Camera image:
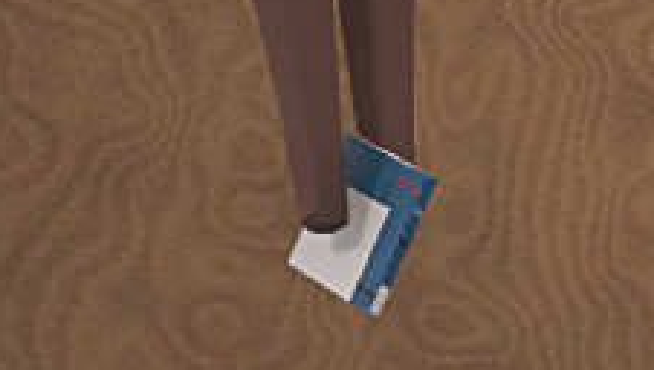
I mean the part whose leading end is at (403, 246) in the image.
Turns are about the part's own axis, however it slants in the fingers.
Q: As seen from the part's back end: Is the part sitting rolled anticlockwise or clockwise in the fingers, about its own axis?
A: anticlockwise
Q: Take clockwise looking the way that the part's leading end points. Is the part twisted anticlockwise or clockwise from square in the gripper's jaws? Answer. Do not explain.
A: anticlockwise
